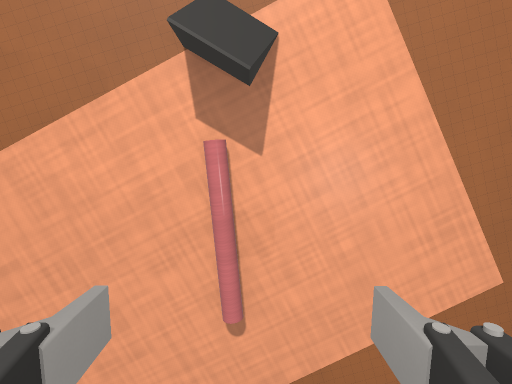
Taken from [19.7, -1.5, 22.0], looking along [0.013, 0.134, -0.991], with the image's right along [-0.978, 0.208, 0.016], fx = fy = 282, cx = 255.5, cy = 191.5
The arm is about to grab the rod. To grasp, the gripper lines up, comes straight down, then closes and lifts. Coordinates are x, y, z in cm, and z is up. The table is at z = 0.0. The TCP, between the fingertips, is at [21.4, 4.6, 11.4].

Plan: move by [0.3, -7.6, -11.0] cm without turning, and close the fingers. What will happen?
It's held firmly, and lifts cleanly.
